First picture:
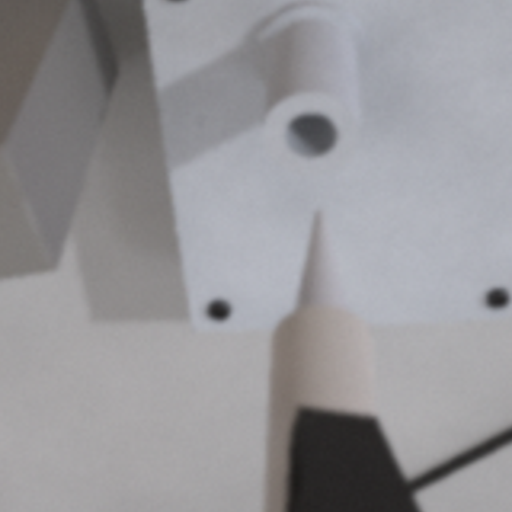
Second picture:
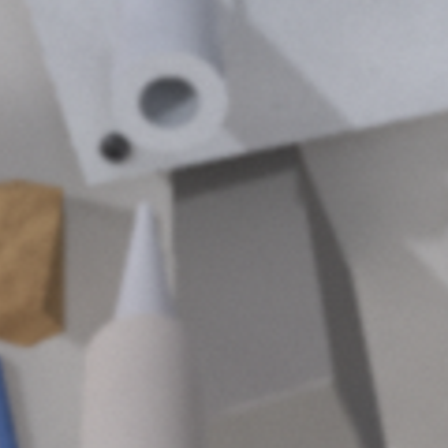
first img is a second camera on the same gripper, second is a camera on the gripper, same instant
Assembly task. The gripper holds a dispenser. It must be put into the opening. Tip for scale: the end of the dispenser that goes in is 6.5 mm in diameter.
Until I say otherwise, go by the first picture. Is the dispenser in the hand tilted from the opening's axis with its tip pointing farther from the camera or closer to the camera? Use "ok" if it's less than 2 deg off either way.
ok
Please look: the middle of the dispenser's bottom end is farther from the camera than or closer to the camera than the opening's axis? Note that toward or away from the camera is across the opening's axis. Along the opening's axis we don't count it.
closer
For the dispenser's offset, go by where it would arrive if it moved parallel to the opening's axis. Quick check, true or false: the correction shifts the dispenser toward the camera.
False
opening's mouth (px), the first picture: [311, 135]
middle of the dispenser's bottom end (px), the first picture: [320, 213]
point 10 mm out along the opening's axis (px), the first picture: [311, 177]
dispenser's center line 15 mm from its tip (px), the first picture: [321, 296]
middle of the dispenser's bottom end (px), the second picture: [145, 207]
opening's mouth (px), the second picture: [169, 102]
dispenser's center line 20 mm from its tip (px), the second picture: [145, 340]
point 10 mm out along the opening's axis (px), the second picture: [170, 150]
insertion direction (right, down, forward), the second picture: [0.00, -0.54, 0.84]
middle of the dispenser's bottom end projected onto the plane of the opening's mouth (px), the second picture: [145, 97]
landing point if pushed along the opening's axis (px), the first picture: [320, 119]
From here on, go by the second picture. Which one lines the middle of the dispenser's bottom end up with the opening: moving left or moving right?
right
